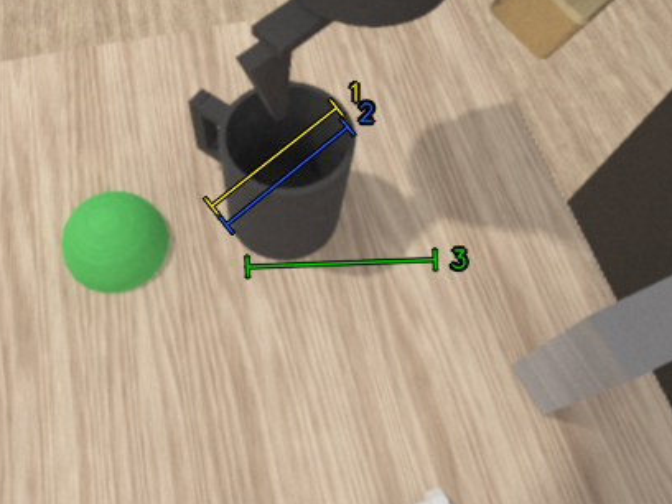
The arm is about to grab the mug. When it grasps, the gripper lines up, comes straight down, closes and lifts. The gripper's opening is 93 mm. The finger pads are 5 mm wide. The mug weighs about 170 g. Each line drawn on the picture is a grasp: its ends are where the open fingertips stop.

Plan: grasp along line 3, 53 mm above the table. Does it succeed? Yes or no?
No
